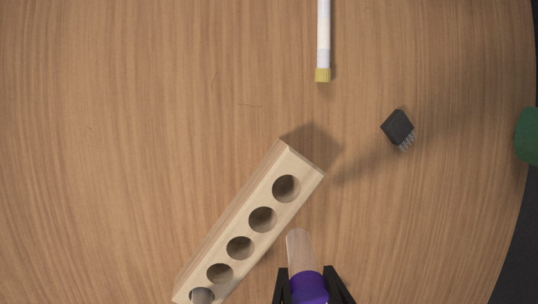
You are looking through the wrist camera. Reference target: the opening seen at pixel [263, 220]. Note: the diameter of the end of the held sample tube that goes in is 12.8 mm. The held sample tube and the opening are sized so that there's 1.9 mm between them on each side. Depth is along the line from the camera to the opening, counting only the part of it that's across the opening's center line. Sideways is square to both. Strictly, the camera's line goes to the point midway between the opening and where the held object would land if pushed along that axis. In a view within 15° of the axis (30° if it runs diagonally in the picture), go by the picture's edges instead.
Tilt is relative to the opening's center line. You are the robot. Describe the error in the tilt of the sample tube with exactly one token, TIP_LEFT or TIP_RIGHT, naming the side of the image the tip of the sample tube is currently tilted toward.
TIP_RIGHT

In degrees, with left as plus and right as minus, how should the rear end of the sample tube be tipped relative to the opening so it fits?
-10°

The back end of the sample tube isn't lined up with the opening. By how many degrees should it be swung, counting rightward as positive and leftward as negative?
+10°

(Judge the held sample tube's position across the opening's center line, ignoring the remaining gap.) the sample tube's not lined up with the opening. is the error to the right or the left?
to the right

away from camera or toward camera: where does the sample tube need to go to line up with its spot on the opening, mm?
toward camera, 9.7 mm

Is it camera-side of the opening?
No.
